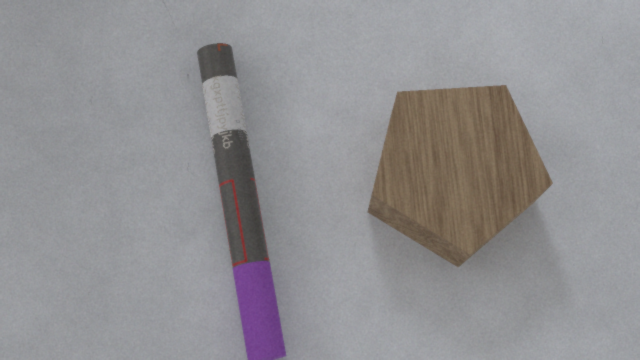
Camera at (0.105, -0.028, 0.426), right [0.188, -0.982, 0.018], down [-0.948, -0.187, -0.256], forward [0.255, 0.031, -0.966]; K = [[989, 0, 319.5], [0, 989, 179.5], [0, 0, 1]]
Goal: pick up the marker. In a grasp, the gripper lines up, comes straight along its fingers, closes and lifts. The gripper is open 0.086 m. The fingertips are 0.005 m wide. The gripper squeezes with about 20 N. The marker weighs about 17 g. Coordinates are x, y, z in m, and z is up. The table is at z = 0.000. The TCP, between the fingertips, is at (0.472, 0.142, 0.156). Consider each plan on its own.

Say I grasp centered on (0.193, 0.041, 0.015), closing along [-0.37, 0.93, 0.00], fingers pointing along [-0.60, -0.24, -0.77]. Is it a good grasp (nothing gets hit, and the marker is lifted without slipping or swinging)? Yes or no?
No

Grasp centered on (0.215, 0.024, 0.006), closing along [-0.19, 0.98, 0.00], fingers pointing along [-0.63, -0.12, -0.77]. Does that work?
Yes.

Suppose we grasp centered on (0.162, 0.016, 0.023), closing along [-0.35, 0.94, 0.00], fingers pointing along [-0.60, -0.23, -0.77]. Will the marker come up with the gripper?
No

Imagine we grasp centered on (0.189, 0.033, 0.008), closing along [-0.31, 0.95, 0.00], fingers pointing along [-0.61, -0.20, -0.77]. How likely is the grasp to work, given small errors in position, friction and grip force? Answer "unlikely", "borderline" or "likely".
likely

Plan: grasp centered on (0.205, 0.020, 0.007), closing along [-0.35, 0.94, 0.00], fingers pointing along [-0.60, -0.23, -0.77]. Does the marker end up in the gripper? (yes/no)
yes

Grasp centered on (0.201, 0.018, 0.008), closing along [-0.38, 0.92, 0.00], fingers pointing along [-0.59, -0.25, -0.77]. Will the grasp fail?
No

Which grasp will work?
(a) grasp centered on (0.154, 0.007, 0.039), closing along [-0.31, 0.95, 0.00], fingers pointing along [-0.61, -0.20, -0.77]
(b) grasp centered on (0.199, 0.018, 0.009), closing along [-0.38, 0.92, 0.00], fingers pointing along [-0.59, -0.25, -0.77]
(b)
